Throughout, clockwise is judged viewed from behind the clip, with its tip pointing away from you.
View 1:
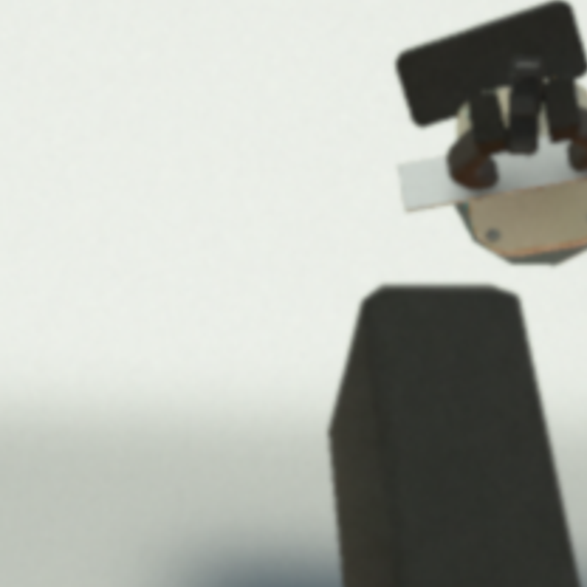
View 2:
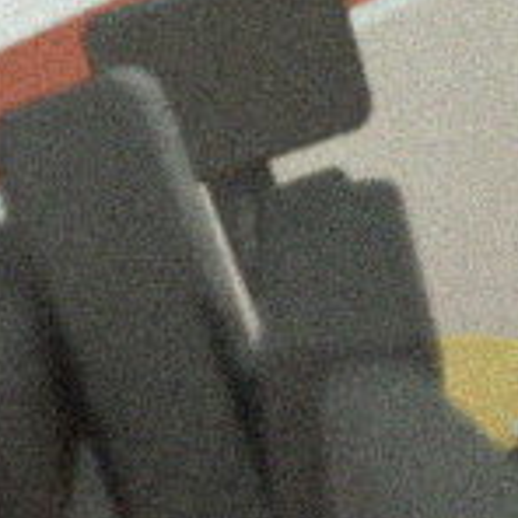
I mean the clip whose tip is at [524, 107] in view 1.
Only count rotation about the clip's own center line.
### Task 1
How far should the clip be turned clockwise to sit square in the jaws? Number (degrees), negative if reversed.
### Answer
+13
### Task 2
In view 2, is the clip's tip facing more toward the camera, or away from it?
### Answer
Away
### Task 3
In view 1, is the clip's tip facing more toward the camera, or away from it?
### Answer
Toward
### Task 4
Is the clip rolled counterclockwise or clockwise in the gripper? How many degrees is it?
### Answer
Counterclockwise, 13 deg
